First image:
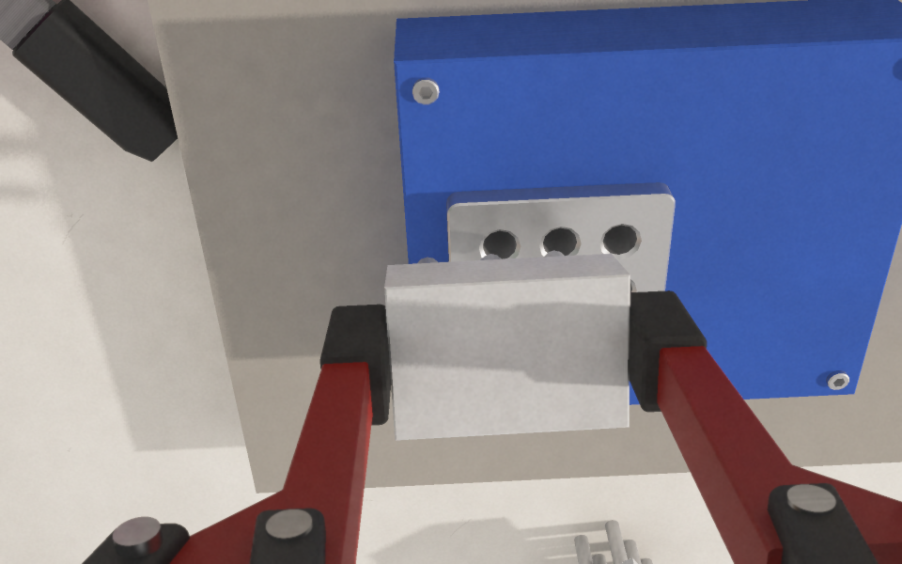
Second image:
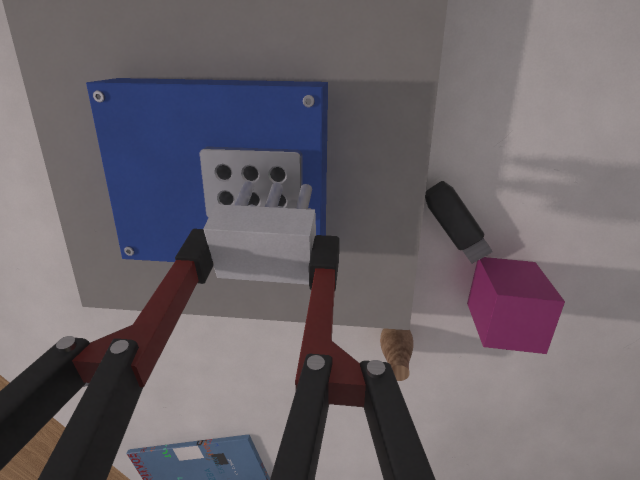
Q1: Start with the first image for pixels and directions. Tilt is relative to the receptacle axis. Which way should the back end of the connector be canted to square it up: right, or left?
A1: It should be canted left.

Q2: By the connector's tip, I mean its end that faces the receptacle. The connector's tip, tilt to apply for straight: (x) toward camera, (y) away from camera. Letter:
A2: x

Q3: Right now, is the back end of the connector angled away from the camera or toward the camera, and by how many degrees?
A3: Toward the camera, 17.8 degrees

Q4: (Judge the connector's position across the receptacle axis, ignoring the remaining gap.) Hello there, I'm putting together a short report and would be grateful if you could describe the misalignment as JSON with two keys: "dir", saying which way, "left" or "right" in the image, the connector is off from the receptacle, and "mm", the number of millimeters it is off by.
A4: {"dir": "left", "mm": 13.9}

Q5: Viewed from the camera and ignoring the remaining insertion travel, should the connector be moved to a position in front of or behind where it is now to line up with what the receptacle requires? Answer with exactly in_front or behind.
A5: behind
